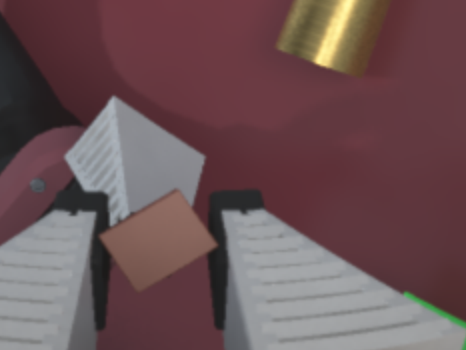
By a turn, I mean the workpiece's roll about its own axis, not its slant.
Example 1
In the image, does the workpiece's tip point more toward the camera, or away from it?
away
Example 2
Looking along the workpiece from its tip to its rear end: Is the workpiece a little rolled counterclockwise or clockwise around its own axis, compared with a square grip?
clockwise
